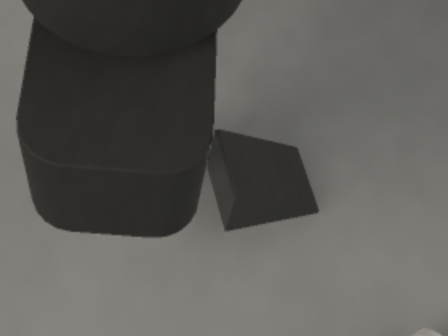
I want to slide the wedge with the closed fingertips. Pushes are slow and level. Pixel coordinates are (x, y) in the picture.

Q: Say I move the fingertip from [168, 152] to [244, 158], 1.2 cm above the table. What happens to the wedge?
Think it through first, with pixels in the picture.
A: In the picture, it goes mostly right.
The center of mass is at [252, 180].
The push's line passes above the center of mass.
Pushing right, above the center of mass, turns it clockwise.
Answer: It slides, and turns clockwise by about 25° (seen from above).
